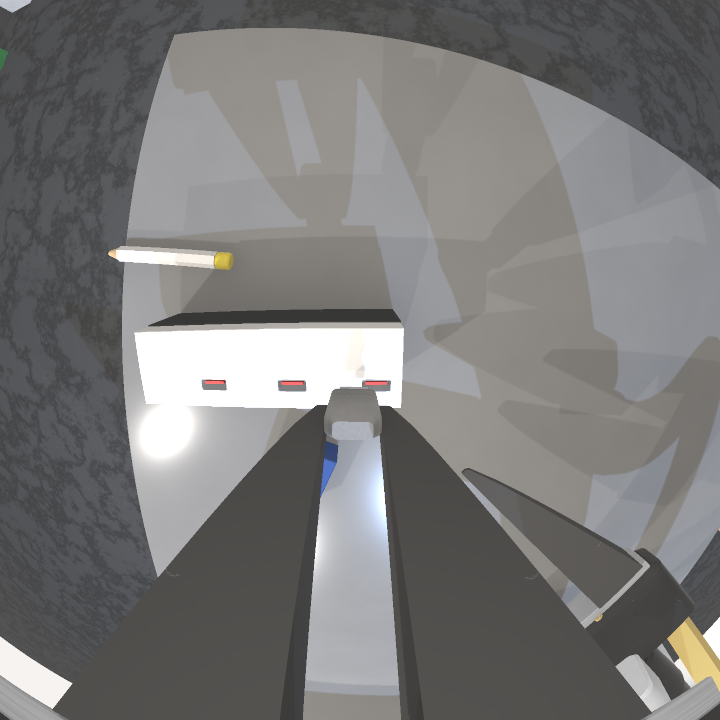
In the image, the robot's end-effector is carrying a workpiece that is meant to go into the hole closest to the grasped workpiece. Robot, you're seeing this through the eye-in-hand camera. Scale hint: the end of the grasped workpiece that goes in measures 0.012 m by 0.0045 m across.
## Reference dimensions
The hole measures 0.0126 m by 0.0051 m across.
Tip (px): (353, 391)
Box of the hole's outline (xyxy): [362, 380, 390, 391]
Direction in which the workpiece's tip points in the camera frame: [-0.01, -0.13, 0.99]

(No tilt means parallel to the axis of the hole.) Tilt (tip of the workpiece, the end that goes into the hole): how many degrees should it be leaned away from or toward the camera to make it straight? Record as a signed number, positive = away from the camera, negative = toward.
-8°

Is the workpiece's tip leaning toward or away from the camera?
It's leaning away from the camera.
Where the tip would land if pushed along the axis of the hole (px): (353, 386)
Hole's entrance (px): (376, 385)
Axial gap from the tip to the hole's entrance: 6.4 mm
